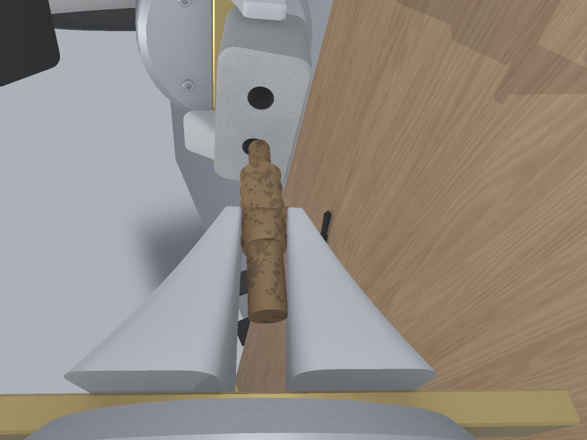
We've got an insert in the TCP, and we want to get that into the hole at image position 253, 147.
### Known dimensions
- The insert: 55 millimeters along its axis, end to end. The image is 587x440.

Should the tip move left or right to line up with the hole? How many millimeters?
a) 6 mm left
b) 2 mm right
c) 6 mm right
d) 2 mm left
d
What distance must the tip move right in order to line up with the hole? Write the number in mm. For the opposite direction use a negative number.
-2
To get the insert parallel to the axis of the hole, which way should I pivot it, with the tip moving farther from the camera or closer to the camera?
Farther
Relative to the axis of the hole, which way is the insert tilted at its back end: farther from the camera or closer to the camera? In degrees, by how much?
Farther, 2 deg
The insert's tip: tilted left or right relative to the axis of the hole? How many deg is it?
Left, 4 deg
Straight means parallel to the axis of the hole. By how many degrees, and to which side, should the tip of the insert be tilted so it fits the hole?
4° to the right
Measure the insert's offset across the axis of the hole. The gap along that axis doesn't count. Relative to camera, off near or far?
Near
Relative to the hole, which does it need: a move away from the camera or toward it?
away
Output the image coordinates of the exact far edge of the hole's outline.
[253, 155]
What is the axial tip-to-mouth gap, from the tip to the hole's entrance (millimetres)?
7 mm
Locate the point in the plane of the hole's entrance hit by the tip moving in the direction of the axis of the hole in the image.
[259, 130]
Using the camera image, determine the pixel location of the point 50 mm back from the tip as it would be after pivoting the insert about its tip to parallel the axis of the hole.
[250, 293]
